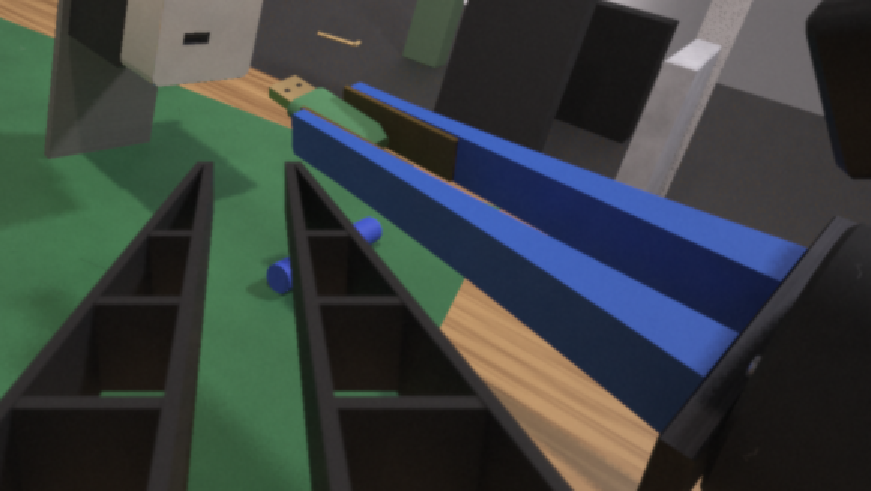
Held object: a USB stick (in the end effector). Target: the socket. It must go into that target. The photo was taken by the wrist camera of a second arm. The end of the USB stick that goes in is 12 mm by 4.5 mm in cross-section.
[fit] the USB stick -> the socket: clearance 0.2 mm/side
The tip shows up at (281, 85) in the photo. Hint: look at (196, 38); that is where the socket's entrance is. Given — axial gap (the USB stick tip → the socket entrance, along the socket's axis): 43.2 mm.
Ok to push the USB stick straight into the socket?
No. Swing the USB stick's rear end 4 deg up in the image and 2 deg toward the camera, pivoting on its tip. Twist it 16 deg clockwise, as seen from its rear end. Move the USB stick 5.2 mm toward the camera. Then guide it straight in.

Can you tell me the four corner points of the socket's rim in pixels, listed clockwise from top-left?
(184, 33), (210, 31), (208, 43), (182, 45)

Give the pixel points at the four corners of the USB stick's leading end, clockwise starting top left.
(268, 86), (295, 74), (294, 85), (267, 97)

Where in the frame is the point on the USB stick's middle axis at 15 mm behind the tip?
(311, 105)

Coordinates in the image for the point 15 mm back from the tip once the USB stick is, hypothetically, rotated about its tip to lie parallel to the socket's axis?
(312, 102)

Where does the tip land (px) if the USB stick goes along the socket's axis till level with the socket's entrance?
(205, 43)

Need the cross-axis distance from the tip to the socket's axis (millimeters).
5.2
